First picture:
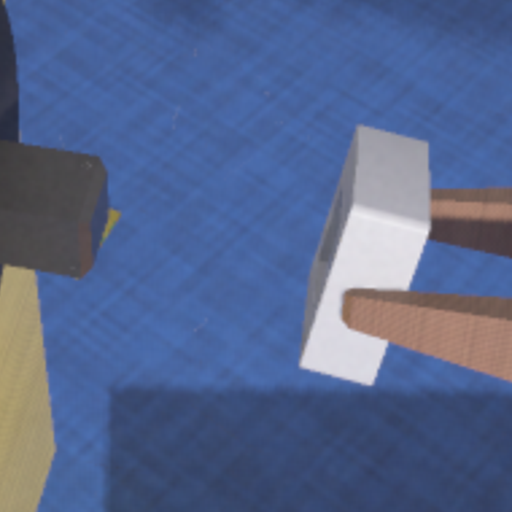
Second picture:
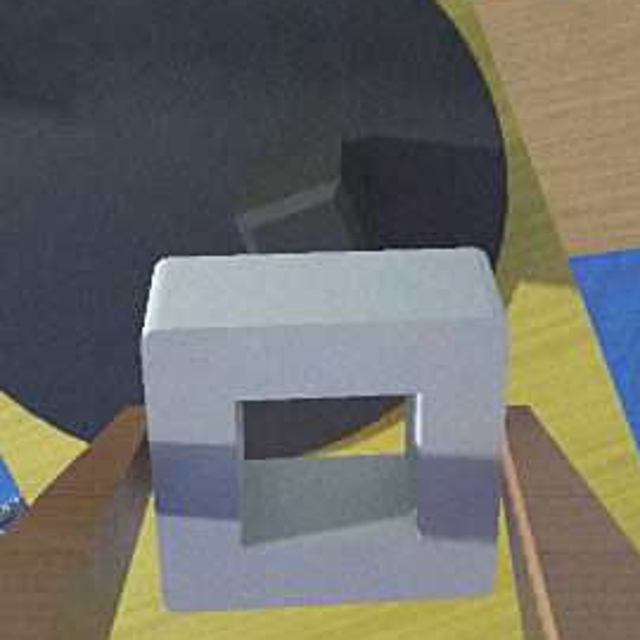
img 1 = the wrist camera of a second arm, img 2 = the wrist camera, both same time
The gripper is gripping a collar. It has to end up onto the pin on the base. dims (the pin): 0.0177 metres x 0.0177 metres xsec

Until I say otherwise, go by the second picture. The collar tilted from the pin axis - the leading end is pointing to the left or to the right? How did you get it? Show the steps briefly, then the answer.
Leading end at (324, 390)
10 mm back along its center line: (327, 444)
If it were straight, that would be at (322, 434)
The difference has a component of 6.1 px to the right
At about 9.12 px/mm, that's 6.1 / 9.12 = 0.7 mm
Its tail end leans asin(0.7 / 10) = 4° that way, so its leading end points to the left
Final answer: Left
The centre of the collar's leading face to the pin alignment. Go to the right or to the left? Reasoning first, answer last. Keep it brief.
Leading end at (324, 390), pin at (307, 253)
Gap along the axis ≈ 45.6 mm
Pushed straight on, it lands at (331, 244)
Its miss has a component of 23.2 px to the right
Scale that way ≈ 6.51 px/mm
Offset = 23.2 / 6.51 = 3.6 mm
Final answer: Left
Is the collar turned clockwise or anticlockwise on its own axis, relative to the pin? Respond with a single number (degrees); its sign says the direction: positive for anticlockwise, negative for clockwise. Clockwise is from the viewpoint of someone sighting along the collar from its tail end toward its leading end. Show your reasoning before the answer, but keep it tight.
Across its leading end, its midline runs from (164, 396) to (481, 383)
Matched to the pin, that would run from (178, 443) to (473, 336)
So it's rolled about 21° clockwise
Final answer: -21
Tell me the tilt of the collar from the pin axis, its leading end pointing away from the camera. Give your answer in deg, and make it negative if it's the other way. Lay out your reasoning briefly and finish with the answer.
Leading end at (324, 390)
10 mm back along its center line: (327, 444)
If it were straight, that would be at (322, 434)
The difference has a component of 10.1 px further from the camera
At about 8.11 px/mm, that's 10.1 / 8.11 = 1.2 mm
Its tail end leans asin(1.2 / 10) = 7° that way, so its leading end points nearer to the camera
Final answer: -7
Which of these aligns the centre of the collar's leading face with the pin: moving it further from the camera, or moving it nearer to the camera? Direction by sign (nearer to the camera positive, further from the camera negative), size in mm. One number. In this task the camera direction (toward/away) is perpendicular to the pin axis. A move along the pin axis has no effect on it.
-1.7
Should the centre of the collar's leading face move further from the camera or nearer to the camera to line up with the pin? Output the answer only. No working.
Further
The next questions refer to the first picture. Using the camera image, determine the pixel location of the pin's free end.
(100, 219)
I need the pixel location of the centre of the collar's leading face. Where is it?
(328, 243)
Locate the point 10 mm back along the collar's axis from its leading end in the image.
(377, 256)
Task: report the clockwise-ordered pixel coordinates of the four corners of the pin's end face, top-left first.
(107, 171), (109, 216), (93, 266), (90, 222)
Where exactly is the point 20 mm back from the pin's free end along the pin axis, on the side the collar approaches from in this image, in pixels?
(197, 236)
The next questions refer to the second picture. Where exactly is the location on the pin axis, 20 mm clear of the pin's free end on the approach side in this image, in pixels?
(302, 308)
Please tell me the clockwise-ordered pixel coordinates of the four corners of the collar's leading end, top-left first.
(153, 256), (488, 245), (475, 508), (173, 522)
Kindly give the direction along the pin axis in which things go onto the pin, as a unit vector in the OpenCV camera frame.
[-0.02, -0.27, 0.96]
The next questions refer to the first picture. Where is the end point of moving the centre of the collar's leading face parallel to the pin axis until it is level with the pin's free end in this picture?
(104, 205)
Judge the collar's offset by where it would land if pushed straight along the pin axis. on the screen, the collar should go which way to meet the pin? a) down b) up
a
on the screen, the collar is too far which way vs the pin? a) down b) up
b
